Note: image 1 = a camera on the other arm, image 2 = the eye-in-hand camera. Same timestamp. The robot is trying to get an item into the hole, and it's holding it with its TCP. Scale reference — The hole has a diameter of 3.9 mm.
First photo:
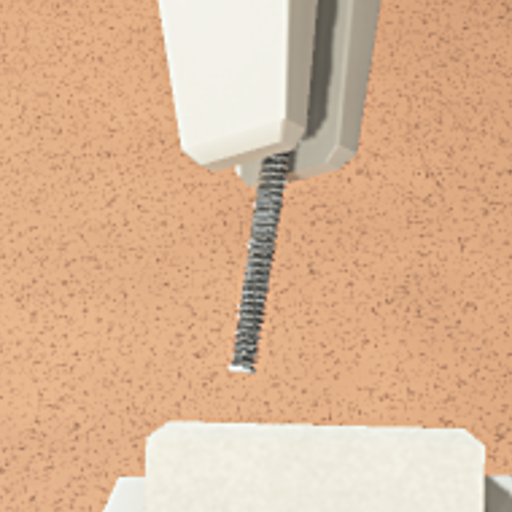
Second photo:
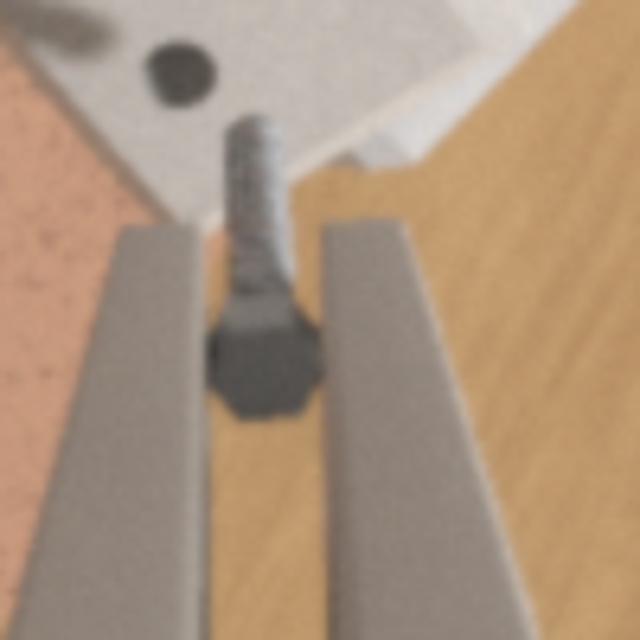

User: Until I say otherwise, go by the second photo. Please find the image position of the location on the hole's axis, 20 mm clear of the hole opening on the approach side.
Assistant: (176, 297)
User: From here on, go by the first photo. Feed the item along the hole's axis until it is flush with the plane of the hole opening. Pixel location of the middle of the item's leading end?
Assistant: (239, 438)
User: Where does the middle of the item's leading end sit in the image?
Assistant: (242, 371)
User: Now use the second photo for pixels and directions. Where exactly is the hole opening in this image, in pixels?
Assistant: (179, 75)
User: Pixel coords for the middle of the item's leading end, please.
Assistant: (253, 140)
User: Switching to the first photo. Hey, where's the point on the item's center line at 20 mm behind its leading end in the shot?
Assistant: (273, 172)
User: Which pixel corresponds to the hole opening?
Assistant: (261, 442)
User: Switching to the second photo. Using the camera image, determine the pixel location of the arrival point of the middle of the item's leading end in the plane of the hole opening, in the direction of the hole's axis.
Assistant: (251, 71)
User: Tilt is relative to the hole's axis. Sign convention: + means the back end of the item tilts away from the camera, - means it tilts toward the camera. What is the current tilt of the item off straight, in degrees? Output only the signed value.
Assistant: -9
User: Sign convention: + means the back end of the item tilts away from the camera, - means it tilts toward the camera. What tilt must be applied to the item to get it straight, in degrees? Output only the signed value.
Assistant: +9
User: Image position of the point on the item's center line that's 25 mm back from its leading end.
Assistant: (264, 360)
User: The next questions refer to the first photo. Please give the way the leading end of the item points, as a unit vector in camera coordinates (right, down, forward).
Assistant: [-0.16, 0.99, 0.03]
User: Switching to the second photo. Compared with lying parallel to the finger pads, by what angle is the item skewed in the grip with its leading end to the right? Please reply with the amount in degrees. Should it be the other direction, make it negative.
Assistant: -1
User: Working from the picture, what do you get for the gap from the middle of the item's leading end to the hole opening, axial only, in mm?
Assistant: 7 mm
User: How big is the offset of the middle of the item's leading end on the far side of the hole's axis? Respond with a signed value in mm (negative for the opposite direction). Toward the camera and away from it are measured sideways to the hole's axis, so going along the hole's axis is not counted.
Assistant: 0
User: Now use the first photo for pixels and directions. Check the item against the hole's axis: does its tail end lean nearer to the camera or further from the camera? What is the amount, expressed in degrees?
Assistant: Nearer, 7°
